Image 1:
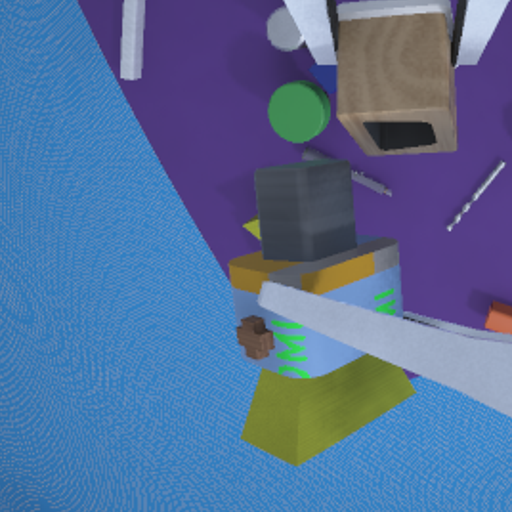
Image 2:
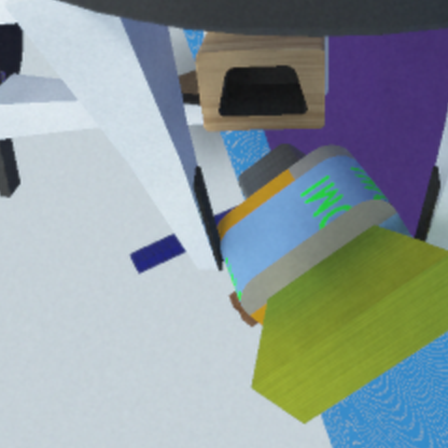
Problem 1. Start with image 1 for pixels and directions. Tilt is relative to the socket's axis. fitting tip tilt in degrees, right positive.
-4

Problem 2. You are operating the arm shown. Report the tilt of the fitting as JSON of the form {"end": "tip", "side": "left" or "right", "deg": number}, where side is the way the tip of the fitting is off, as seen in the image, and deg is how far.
{"end": "tip", "side": "left", "deg": 4}

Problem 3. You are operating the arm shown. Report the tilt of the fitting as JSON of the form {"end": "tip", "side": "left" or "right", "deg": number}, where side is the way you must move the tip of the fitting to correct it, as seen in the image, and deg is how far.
{"end": "tip", "side": "right", "deg": 4}

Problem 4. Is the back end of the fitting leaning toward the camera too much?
No

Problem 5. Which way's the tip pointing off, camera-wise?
Toward the camera.

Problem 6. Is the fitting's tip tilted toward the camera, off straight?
Yes.

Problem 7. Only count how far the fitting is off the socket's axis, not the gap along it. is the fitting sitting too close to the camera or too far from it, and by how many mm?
too far from the camera, 8.4 mm

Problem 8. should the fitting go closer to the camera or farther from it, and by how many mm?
closer to the camera, 8.4 mm

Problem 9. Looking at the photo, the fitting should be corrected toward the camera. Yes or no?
Yes

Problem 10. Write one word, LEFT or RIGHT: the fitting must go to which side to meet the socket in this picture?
RIGHT
